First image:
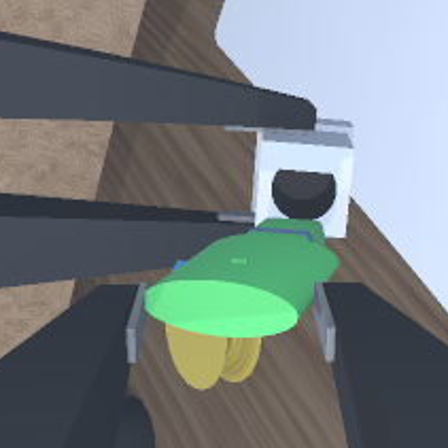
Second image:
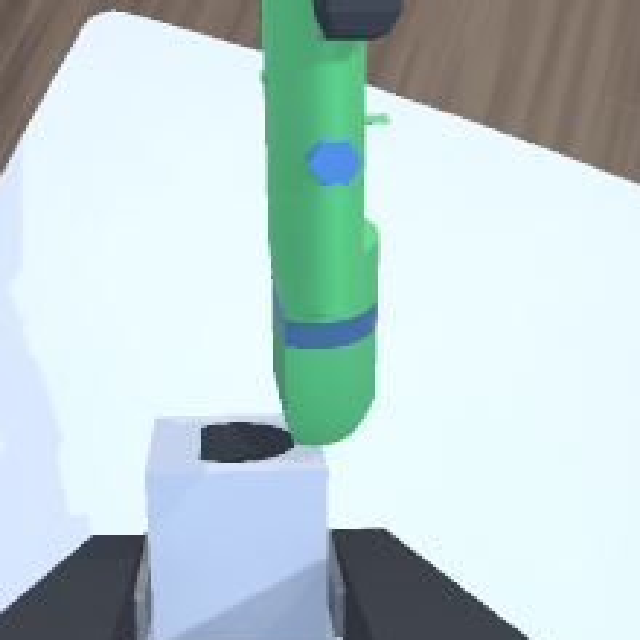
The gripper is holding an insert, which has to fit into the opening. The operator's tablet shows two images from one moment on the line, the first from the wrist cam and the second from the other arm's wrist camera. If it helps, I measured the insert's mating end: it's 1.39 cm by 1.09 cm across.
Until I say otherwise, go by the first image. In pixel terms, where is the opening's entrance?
(304, 189)

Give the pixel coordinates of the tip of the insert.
(297, 233)

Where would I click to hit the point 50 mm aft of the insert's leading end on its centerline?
(222, 303)

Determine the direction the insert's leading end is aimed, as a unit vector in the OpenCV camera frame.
[0.36, -0.25, 0.90]

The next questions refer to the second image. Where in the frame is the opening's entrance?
(235, 441)

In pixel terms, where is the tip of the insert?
(314, 421)

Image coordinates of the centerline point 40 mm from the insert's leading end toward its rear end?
(312, 84)

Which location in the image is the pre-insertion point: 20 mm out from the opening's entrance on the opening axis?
(230, 272)

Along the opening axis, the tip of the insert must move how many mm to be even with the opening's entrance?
2 mm

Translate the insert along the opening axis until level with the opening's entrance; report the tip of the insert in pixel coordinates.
(314, 441)

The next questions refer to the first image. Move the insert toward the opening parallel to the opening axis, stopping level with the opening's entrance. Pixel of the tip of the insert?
(297, 230)

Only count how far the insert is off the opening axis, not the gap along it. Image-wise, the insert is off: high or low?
Low

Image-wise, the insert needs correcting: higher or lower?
Higher

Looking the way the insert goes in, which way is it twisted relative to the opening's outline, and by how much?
Counterclockwise, 4.5°

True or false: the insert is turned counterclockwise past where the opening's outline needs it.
True

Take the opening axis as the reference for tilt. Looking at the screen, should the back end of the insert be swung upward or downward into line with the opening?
downward

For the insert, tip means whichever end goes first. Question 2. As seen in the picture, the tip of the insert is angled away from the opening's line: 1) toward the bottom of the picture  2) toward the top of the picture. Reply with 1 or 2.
1
